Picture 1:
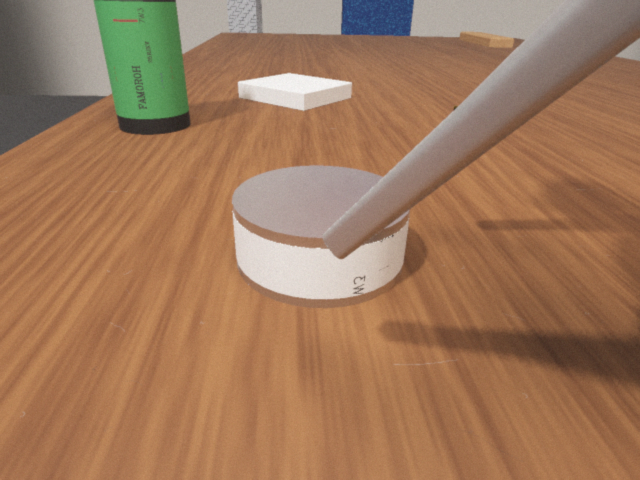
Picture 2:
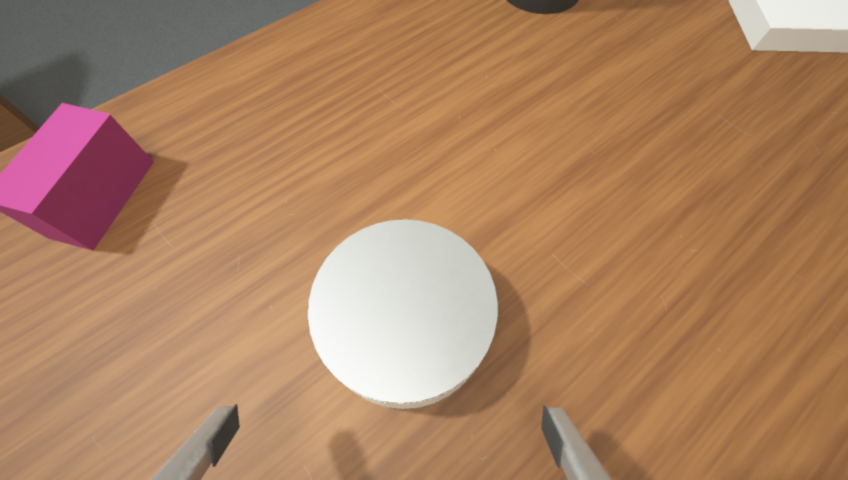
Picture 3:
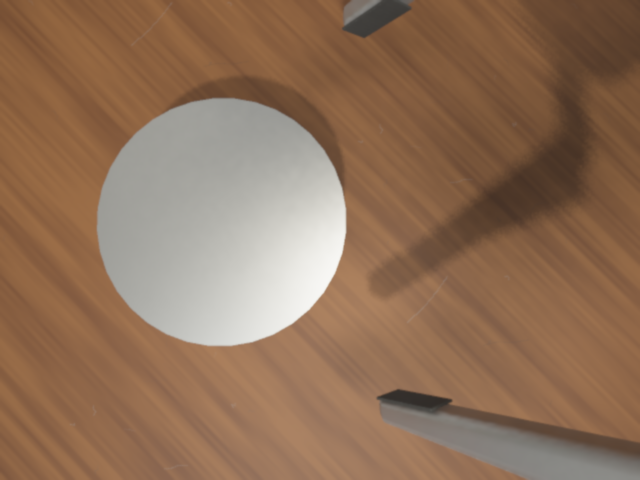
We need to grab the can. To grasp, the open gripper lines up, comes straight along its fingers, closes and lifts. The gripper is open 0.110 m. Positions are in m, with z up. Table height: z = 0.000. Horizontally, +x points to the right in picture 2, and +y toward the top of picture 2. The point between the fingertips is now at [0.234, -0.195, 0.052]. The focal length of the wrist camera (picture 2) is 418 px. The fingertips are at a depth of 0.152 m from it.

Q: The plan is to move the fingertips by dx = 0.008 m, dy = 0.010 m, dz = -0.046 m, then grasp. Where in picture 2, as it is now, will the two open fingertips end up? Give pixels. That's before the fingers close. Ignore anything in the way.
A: [297, 399] and [529, 400]

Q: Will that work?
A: No.
